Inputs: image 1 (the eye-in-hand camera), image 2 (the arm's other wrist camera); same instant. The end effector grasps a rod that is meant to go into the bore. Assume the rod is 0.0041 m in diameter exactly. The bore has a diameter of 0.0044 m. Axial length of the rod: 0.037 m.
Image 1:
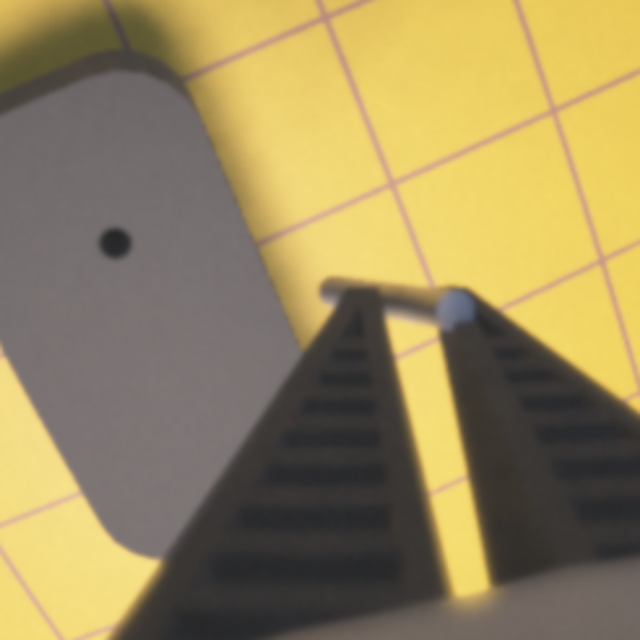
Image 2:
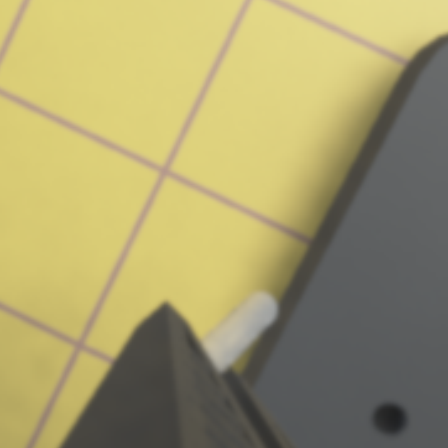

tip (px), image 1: x=333, y=290
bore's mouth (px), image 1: x=115, y=243
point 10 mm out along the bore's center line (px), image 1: x=116, y=268
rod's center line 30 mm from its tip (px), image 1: x=427, y=306
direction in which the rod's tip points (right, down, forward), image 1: [-0.31, 0.07, 0.95]
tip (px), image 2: x=260, y=308
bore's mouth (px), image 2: x=389, y=420
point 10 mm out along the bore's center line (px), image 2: x=400, y=442
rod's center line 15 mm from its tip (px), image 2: x=220, y=347
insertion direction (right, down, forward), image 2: [0.10, -0.09, 0.99]
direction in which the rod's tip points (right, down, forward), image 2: [0.42, -0.19, 0.89]
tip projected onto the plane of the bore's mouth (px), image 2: x=253, y=274
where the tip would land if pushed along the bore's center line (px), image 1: x=302, y=230
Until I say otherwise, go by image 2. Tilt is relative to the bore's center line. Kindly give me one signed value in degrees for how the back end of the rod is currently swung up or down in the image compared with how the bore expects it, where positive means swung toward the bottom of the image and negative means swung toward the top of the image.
+6.0°
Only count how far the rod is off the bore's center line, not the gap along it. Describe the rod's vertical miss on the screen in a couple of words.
Too far up
